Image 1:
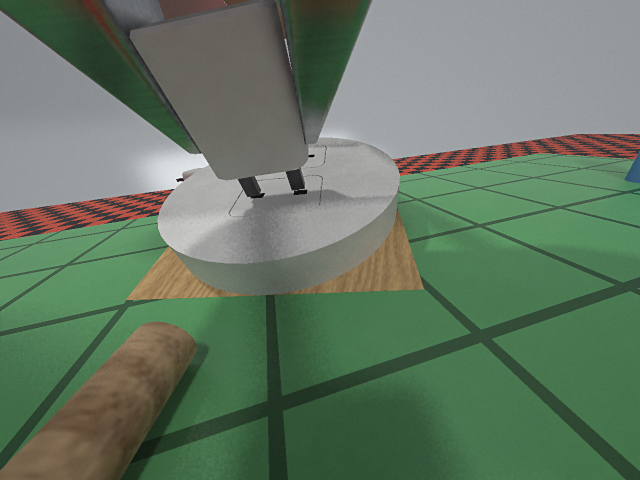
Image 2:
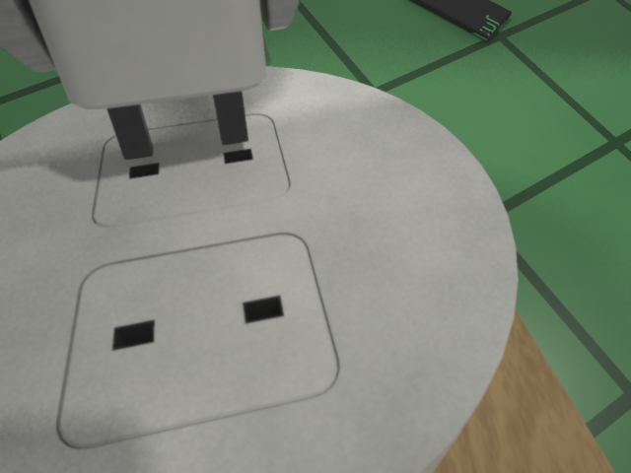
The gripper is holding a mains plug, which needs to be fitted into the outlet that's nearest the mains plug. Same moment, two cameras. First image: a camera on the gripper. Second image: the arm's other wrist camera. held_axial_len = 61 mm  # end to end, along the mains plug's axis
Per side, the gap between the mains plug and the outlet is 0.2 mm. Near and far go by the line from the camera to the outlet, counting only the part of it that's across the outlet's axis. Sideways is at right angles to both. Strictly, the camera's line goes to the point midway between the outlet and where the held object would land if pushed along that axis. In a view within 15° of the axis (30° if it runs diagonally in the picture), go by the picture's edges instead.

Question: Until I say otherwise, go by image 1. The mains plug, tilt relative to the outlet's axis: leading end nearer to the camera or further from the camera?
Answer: further

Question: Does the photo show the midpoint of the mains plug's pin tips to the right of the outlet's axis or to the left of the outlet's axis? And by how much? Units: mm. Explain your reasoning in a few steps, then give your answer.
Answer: Leading end at (276, 191), outlet at (278, 194)
Gap along the axis ≈ 3.0 mm
Pushed straight in, it lands at (278, 196)
Its miss has a component of 1.3 px to the left
Scale that way ≈ 2.04 px/mm
Offset = 1.3 / 2.04 = 0.6 mm
Final answer: 0.6 mm left

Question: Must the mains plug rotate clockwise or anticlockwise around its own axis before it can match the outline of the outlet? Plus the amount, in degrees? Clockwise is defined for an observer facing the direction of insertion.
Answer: 3° clockwise

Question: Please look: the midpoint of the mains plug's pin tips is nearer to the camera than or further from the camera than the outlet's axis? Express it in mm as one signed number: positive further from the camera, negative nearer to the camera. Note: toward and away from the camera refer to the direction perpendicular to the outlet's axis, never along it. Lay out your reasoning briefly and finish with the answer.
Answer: Image 1: leading end at (276, 191), outlet at (278, 194)
Image 2: leading end at (188, 147), outlet at (191, 163)
Let g be the gap along the axis, d the offset away from image 1's camera, and s the offset to the right in image 1
s ≈ -0.7 mm
In image 1 it looks 1.6 mm out along the axis: 0.88 g + 0.47 d = 1.6
In image 2 it looks 3.7 mm out along the axis: 0.8 g - 0.58 d - 0.12 s = 3.7
Solving: g = 3.0 mm, d = -2.1 mm
Final answer: -2.1
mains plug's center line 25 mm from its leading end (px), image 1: (255, 140)
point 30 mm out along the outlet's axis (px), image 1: (259, 129)
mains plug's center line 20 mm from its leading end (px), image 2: (167, 61)
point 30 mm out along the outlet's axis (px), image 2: (153, 36)
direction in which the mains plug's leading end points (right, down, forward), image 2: [0.03, 0.76, 0.64]
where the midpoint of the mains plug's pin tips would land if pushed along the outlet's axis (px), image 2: (191, 157)

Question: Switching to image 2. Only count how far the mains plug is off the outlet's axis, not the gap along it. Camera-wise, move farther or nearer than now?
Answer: Nearer

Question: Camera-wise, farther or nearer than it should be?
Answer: Farther
